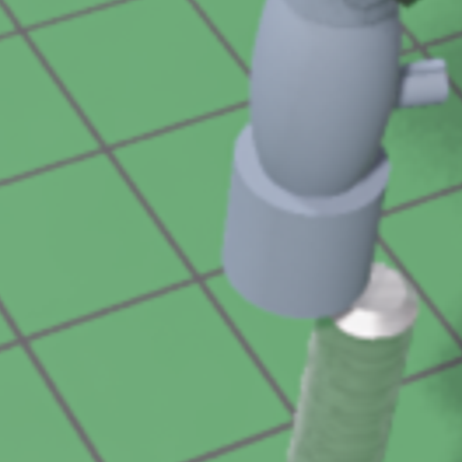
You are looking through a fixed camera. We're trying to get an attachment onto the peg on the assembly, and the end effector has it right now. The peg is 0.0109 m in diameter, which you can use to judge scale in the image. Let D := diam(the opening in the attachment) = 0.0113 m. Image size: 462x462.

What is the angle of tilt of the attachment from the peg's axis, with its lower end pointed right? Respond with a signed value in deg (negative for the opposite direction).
1.5

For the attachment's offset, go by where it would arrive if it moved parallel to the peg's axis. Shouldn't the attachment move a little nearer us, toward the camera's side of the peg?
No

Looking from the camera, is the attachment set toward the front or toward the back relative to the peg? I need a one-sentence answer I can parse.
It is set toward the front.

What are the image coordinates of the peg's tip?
[371, 288]

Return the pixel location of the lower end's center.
[296, 263]

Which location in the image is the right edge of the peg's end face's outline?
[405, 295]

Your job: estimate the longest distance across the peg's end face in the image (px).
68

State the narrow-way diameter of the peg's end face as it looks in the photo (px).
50

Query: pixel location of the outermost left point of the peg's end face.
[338, 281]

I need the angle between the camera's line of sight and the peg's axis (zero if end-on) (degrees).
42.9

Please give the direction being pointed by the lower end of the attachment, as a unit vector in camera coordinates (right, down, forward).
[-0.05, 0.77, 0.64]

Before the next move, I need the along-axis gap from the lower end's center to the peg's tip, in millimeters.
3.9

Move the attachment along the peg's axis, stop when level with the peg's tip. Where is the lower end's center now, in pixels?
[292, 288]

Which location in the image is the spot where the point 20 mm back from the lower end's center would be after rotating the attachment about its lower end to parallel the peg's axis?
[321, 132]
